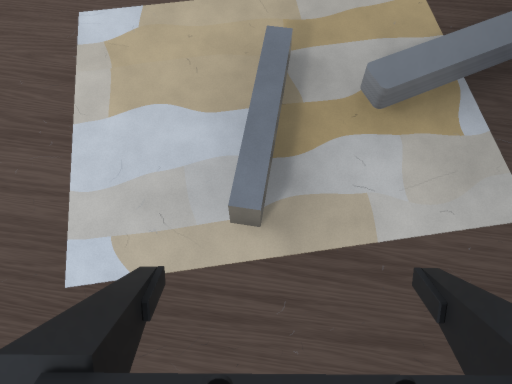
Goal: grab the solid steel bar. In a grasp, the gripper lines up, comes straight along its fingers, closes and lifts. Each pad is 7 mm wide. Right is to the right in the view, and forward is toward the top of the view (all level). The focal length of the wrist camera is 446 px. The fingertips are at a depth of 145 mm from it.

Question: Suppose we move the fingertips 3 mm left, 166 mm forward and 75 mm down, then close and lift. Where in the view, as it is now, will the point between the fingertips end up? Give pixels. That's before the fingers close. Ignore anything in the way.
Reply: [268, 62]

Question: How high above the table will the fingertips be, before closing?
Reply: 28 mm

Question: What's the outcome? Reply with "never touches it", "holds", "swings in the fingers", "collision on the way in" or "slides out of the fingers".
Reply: never touches it
